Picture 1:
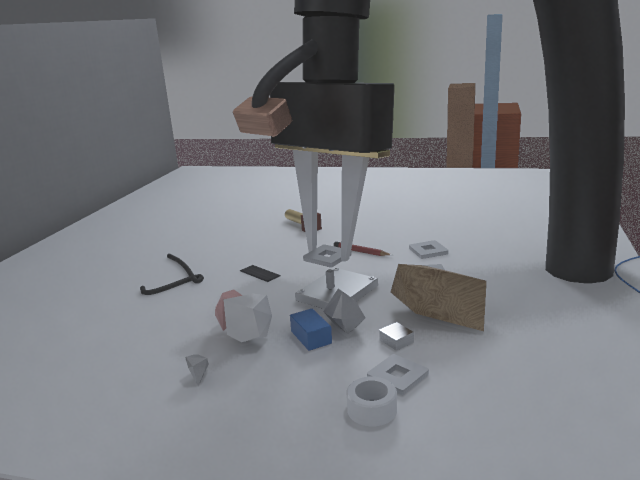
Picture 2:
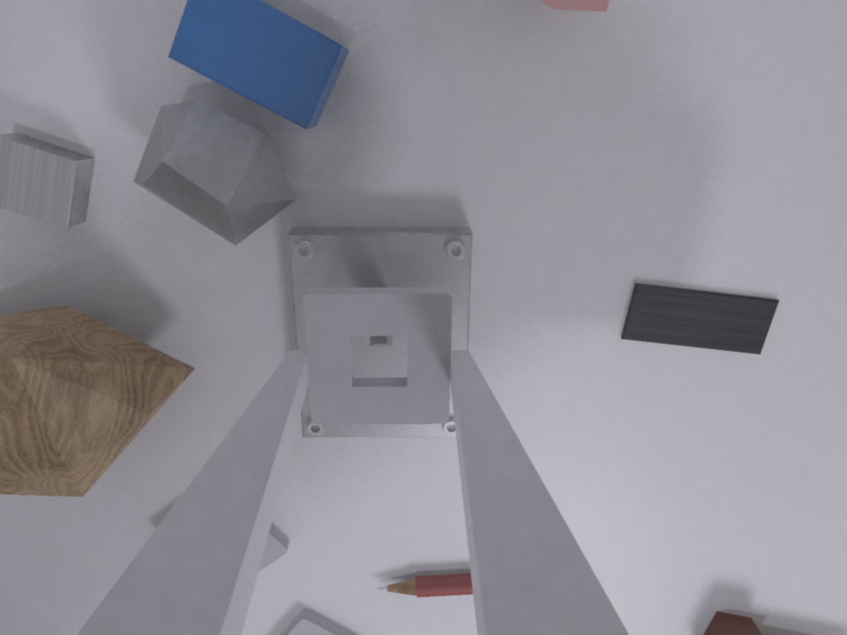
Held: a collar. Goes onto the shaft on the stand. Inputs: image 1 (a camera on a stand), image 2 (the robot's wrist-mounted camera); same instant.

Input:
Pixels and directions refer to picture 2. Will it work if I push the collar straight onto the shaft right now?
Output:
Yes. It's lined up and straight, so slide it straight on.
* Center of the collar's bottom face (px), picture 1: (327, 258)
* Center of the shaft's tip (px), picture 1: (329, 269)
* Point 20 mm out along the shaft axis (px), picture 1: (328, 253)
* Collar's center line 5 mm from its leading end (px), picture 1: (327, 253)
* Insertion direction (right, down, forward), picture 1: [0.06, 0.93, 0.36]
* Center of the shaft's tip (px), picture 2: (380, 338)
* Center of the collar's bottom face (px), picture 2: (380, 353)
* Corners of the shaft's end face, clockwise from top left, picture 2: (374, 332), (386, 332), (386, 343), (374, 343)
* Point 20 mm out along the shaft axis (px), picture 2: (377, 366)
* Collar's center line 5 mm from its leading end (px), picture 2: (379, 360)
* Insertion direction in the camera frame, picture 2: [-0.02, -0.35, 0.94]
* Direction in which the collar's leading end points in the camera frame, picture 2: [-0.02, -0.35, 0.94]
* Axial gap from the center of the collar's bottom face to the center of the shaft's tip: 0.015 m
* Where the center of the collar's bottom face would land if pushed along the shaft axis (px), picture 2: (382, 333)
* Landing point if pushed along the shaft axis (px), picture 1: (328, 270)
